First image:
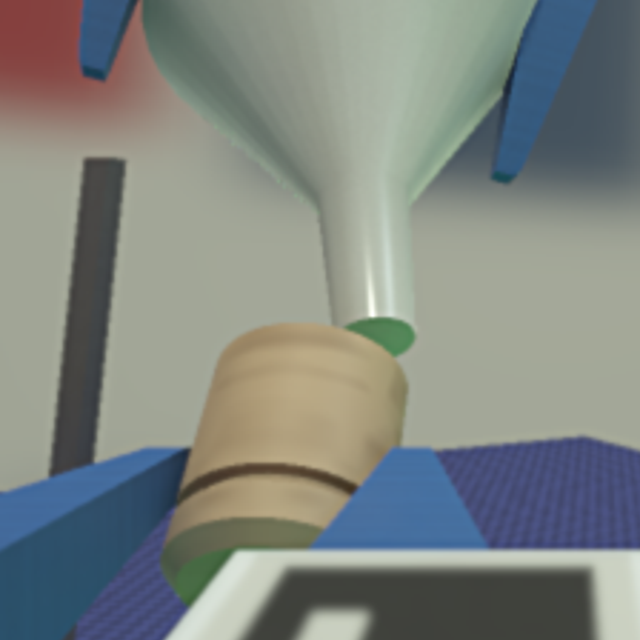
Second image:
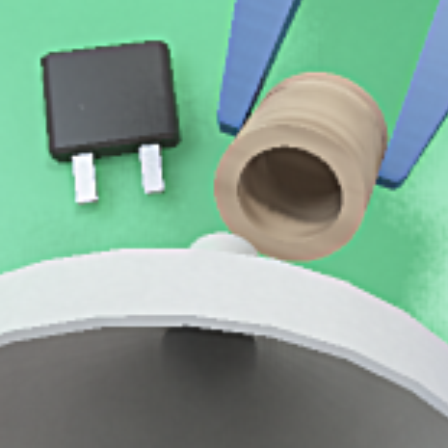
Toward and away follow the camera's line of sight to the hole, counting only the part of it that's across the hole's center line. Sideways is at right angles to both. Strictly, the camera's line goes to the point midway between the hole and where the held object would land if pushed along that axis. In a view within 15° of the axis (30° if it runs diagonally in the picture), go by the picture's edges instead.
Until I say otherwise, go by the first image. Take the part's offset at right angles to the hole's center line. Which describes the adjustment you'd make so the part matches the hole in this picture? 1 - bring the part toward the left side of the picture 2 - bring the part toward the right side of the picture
1
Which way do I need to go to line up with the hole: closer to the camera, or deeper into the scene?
Closer to the camera.
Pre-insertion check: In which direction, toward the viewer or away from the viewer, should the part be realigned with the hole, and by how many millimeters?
Toward the viewer, 5.8 mm
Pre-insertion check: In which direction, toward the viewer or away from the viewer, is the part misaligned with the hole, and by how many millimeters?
Away from the viewer, 5.8 mm
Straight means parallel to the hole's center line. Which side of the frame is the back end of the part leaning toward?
Left
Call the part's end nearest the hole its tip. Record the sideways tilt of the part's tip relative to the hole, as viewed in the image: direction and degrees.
Right, 12°
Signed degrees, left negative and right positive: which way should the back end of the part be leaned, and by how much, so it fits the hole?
+12°
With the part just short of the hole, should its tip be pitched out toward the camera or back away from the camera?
Out toward the camera
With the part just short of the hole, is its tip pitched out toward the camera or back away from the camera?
Back away from the camera
